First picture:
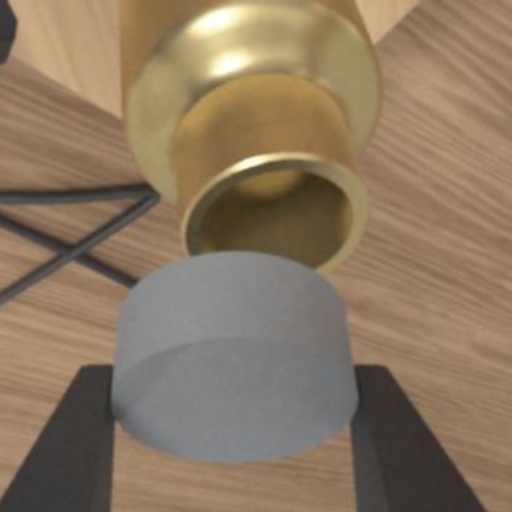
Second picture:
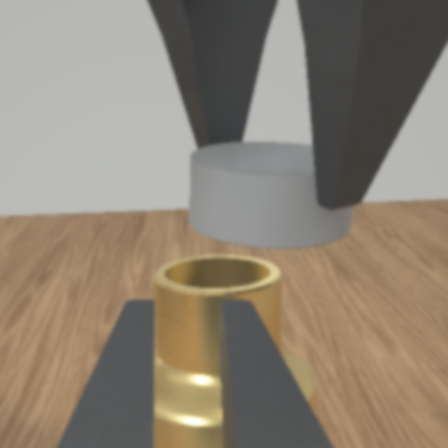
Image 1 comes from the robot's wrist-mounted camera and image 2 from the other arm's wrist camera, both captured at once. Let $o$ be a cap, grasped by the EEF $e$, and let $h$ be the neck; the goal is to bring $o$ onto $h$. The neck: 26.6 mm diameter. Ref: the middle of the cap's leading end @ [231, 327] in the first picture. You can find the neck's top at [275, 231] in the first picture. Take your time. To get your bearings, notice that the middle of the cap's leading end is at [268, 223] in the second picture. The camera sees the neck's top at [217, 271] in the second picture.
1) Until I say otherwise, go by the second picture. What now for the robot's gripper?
Tilt the cap's tail end 3.1° left and 4.1° away from the camera, pivoting on its leading end. Shift the cap 10.4 mm left and 1.2 mm away from the camera. Then push it straight on.
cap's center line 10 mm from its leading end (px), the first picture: [233, 388]
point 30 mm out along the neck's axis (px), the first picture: [314, 418]
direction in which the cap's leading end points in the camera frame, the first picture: [0.00, -0.82, 0.57]
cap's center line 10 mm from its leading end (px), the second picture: [271, 173]
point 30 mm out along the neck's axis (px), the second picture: [214, 123]
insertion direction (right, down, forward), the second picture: [0.04, 0.95, 0.31]
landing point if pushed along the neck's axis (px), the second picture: [268, 273]
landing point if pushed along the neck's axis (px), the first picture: [223, 271]
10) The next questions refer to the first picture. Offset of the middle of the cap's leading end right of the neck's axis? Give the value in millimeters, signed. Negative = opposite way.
-8.4
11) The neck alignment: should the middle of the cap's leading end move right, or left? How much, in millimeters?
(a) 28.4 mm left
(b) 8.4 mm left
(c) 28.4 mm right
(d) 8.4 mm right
d
